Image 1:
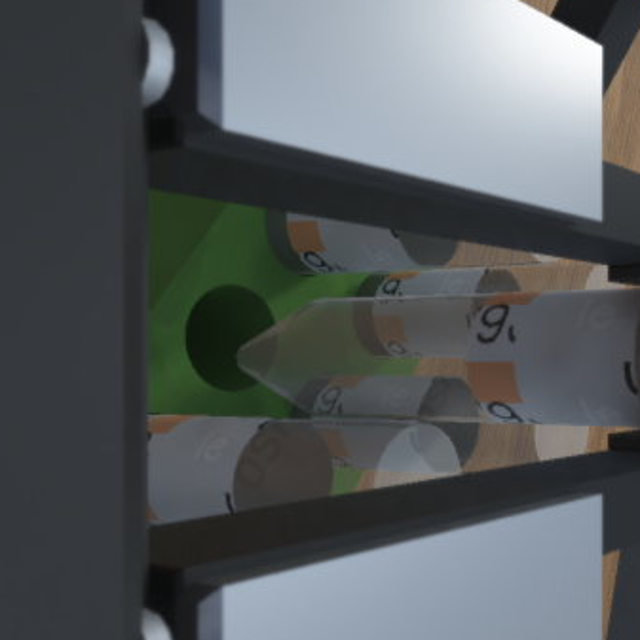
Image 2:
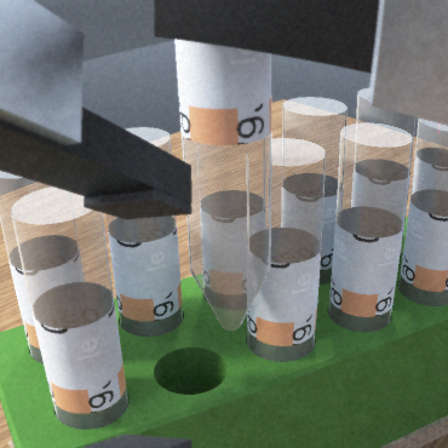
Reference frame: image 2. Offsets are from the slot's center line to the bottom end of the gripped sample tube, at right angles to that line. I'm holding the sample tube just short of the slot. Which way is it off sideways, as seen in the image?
Right.

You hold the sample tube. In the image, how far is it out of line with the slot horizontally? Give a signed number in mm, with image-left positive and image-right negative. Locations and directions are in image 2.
-13 mm

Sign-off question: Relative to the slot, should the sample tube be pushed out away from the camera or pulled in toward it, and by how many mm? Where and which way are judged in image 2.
Out away from the camera, 2 mm

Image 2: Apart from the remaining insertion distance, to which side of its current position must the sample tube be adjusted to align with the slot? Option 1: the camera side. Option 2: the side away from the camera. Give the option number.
2
